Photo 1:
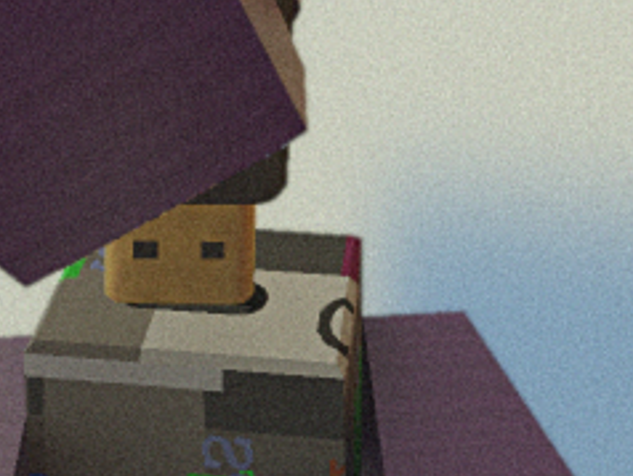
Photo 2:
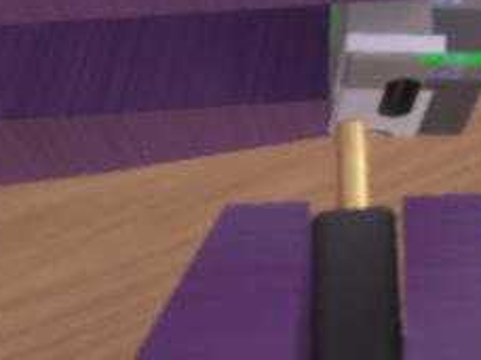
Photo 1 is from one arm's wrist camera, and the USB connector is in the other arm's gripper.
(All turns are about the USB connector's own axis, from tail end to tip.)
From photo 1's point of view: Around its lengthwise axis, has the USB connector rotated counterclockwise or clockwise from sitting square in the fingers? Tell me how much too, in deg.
0°
